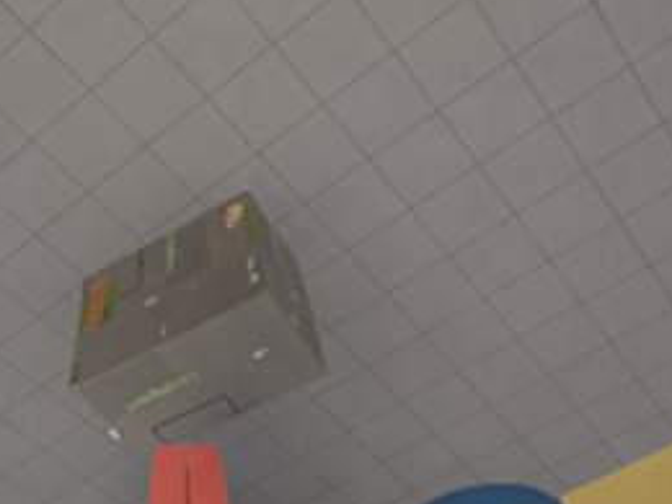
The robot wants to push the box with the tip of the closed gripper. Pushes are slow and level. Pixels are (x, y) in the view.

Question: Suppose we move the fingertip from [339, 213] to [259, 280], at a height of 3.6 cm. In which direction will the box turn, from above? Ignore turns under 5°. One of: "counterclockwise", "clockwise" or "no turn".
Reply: no turn
